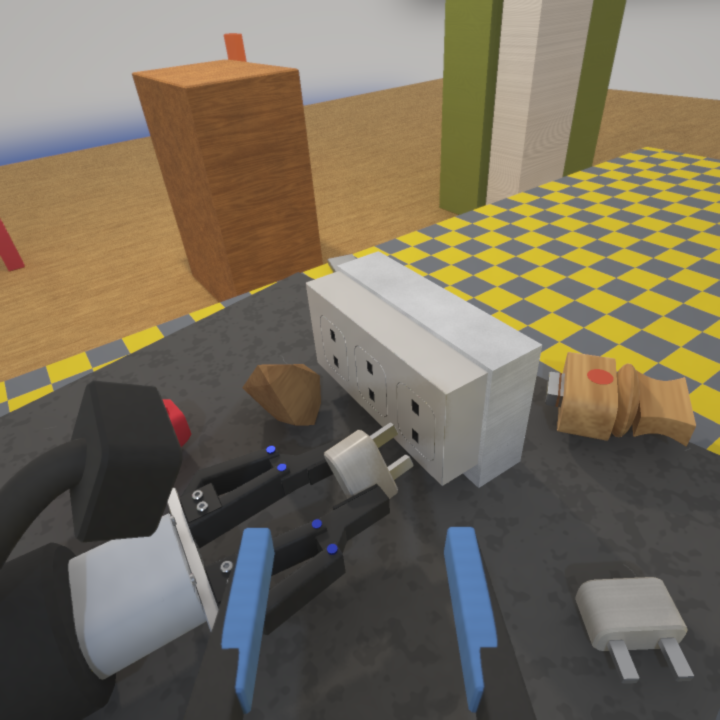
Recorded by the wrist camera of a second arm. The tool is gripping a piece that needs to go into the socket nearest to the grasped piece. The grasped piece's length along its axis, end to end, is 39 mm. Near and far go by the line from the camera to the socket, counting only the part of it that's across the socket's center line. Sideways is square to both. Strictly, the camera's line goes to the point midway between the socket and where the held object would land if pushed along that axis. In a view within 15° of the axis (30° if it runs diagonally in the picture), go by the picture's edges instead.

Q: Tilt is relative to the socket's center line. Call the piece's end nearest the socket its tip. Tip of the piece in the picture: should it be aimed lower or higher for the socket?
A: lower
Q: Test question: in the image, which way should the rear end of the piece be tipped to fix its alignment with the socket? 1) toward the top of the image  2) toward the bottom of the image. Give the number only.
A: 1
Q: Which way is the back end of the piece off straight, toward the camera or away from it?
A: Away from the camera, by 9°.
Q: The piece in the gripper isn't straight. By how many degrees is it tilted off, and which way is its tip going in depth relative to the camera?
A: 9°, tip toward the camera
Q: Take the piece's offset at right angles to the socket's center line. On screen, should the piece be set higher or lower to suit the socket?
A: higher
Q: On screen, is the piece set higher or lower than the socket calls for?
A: lower
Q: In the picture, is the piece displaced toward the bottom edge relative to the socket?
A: Yes
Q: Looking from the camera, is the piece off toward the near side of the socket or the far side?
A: Near side
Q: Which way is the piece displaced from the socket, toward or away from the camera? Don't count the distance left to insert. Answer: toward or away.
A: toward
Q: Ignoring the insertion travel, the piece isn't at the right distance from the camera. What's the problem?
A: It's too close to the camera.
